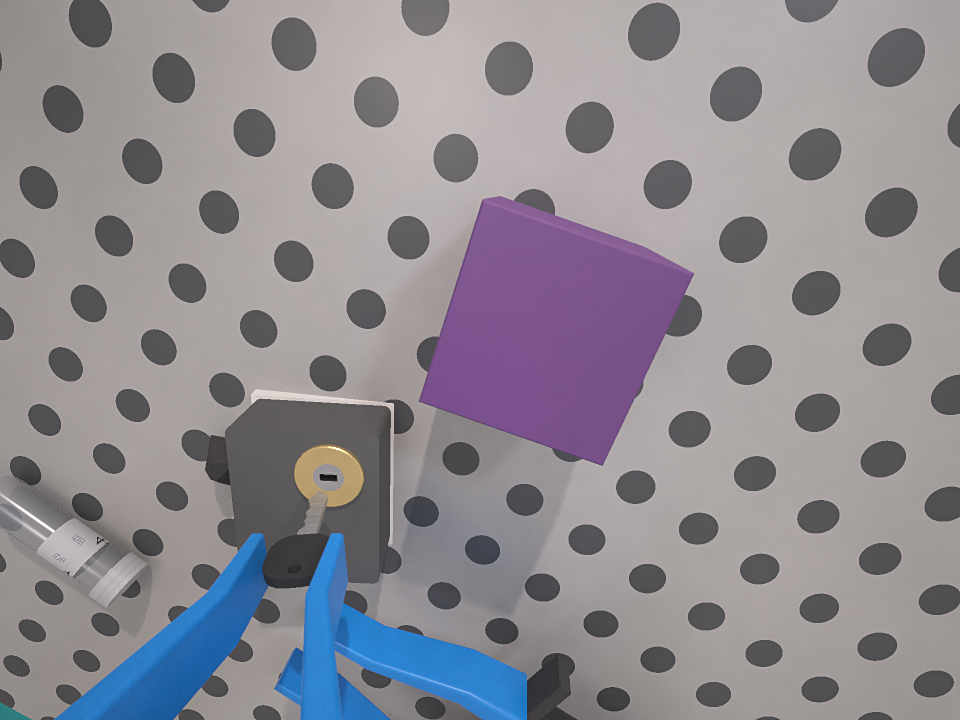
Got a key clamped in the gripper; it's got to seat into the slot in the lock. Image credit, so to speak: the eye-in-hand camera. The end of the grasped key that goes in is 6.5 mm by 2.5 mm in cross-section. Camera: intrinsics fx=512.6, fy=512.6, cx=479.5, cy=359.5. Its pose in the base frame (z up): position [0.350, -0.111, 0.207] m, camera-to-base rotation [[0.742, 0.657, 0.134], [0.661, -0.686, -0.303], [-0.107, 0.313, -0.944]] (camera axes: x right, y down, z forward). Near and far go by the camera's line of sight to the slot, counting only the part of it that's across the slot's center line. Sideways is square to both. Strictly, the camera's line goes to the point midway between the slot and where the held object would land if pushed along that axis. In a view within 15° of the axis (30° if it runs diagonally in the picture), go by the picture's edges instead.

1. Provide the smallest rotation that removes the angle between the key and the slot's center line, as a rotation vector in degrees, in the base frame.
[4, -5, 0]
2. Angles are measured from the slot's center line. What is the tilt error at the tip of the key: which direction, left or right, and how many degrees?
Left, 6°
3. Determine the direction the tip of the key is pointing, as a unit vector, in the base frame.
[-0.17, -0.13, -0.98]
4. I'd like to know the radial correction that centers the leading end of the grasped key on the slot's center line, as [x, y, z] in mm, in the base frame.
[0.0, 0.0, 0.0]
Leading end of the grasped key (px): (320, 493)
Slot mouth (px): (328, 477)
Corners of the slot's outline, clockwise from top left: (319, 473), (337, 474), (337, 481), (319, 480)
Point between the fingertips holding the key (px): (300, 558)
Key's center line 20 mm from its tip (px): (309, 526)
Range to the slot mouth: 22.2 cm
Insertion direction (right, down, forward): [0.00, -0.32, 0.95]
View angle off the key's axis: 35°
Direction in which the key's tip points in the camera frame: [-0.11, -0.33, 0.94]
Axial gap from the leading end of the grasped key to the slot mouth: 11.3 mm
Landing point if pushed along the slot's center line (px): (328, 477)
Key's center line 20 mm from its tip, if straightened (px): (303, 526)
